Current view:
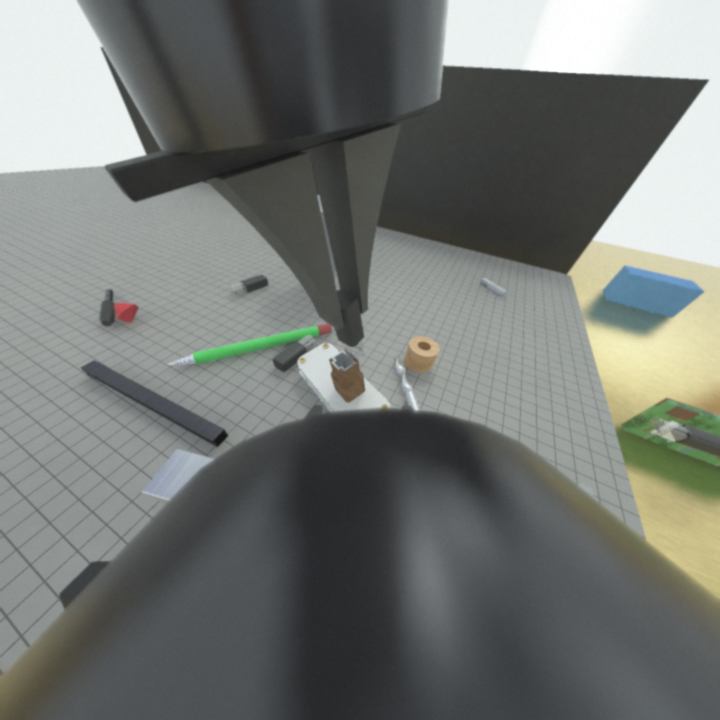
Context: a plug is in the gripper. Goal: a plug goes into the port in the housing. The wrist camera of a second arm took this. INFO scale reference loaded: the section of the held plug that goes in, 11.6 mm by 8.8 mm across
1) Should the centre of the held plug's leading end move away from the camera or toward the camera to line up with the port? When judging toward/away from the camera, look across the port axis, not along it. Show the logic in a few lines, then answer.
Tip at [354, 352], port at [343, 360]
Gap along the axis ≈ 0.5 mm
Pushed straight in, it lands at [354, 353]
Its miss has a component of 4.8 px away from the camera
Scale that way ≈ 1.2 px/mm
Offset = 4.8 / 1.2 = 4.0 mm
Answer: Toward
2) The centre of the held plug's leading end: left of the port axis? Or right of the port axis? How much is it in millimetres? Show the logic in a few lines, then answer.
Tip at [354, 352], port at [343, 360]
Gap along the axis ≈ 0.5 mm
Pushed straight in, it lands at [354, 353]
Its miss has a component of 12.1 px right
Scale that way ≈ 1.55 px/mm
Offset = 12.1 / 1.55 = 7.8 mm
Answer: Right, 7.8 mm
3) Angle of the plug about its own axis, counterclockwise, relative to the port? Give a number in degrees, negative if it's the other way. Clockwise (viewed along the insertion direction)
13
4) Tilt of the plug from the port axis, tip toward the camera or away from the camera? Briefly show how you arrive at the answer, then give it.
If it were straight, the plug would be seen about 40° from end-on
It's seen about 38° from end-on
Its tail end leans 40 - 38 = 2° toward the camera, so its tip points away from the camera
Answer: Away
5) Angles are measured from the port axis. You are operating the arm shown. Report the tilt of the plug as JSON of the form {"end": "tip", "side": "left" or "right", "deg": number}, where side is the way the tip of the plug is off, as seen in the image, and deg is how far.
{"end": "tip", "side": "right", "deg": 3}
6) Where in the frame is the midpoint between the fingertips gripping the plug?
[343, 315]
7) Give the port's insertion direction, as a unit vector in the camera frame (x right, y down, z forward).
[0.08, 0.59, 0.80]
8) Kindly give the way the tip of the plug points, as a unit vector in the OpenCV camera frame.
[0.12, 0.56, 0.82]
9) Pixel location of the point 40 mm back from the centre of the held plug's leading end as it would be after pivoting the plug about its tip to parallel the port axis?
[346, 303]
